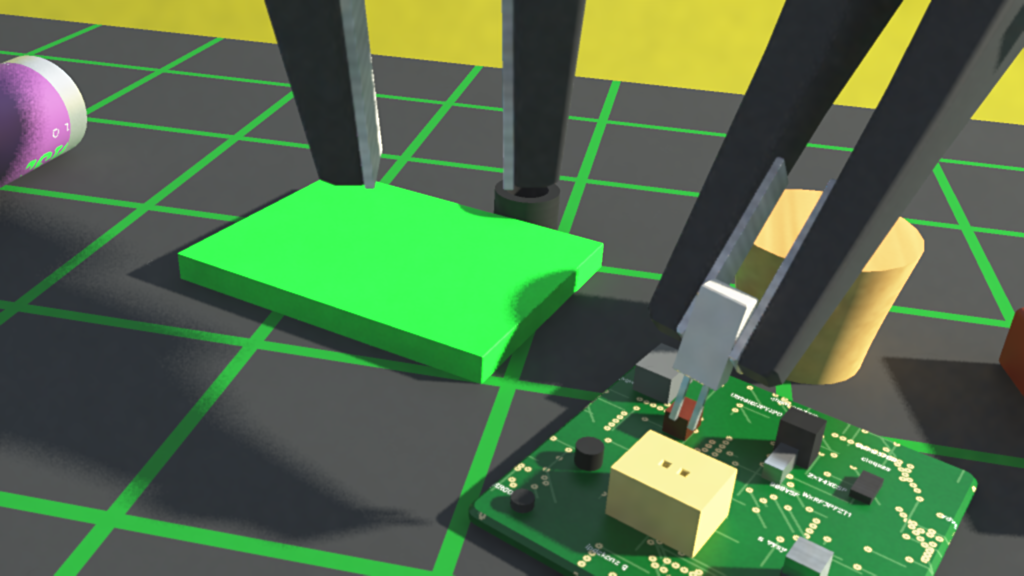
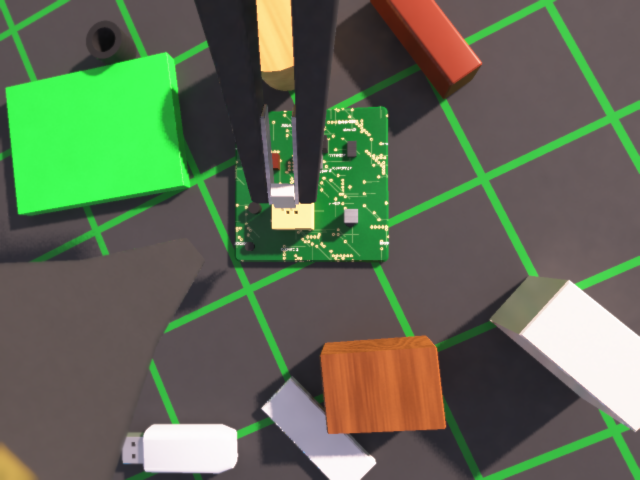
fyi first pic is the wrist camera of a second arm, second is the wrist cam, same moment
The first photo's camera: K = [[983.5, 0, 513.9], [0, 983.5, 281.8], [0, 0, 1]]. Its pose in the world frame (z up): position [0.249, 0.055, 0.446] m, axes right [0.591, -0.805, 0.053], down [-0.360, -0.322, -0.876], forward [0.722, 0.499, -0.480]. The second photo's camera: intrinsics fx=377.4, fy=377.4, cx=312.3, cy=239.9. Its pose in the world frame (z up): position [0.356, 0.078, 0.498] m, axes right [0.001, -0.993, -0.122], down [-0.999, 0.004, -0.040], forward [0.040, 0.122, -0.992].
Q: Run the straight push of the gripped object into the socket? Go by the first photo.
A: Not yet. Tilt the gripped object's back end 9° left and 6° towards the camera, pivoting on its tip. Then slide it straight in.
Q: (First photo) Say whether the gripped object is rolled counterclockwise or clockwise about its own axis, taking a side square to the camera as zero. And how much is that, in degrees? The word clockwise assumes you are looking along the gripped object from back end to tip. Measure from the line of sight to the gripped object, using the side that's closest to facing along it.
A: 17° clockwise
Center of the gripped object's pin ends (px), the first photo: (682, 423)
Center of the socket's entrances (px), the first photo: (674, 468)
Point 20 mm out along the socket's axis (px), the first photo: (690, 370)
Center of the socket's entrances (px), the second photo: (291, 212)
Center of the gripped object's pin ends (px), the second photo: (287, 209)
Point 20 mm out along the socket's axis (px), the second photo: (282, 206)
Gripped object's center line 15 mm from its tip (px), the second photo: (284, 198)
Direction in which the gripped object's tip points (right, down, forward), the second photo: [0.01, 0.19, 0.98]
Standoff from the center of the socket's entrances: 9.5 mm
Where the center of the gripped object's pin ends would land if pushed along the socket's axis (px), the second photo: (291, 212)
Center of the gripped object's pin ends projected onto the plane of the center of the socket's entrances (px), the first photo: (674, 468)
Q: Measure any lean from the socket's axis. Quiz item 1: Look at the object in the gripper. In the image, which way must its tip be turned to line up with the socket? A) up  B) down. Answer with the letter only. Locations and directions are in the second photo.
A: A
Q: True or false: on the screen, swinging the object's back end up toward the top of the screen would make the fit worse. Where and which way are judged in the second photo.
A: True
